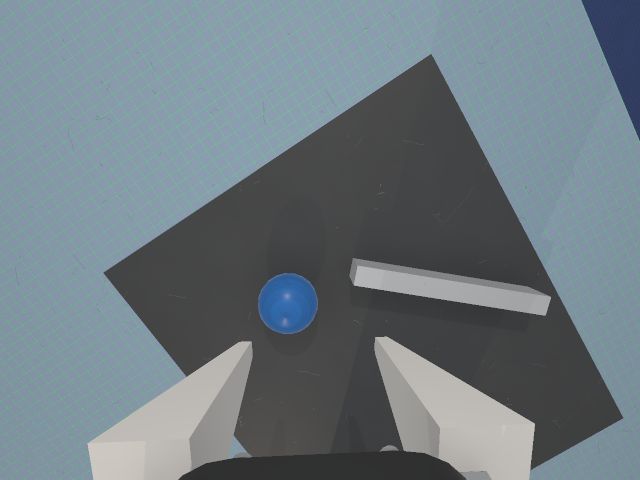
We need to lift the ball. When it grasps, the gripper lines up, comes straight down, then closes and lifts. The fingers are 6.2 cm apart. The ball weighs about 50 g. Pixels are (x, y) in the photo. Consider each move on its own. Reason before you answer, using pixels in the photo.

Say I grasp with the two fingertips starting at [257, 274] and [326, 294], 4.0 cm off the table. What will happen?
Way in: clear.
The fingers overlap it by 0.8 cm from their tips.
They meet a corner or a slope.
That's too steep for friction to hold.
Answer: It slips out as the fingers close.

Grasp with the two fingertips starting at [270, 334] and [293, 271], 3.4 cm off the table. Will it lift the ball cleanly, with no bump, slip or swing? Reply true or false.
Way in: clear.
The fingers overlap it by 2.0 cm from their tips.
Width at the pads: 5.1 cm
Once gripped, the pads press on it about 10° from head-on.
Weight: about 50 g
Center of mass: [288, 303], 0.6 cm horizontally from the middle of where it's gripped
The pads can hold that.
Answer: true
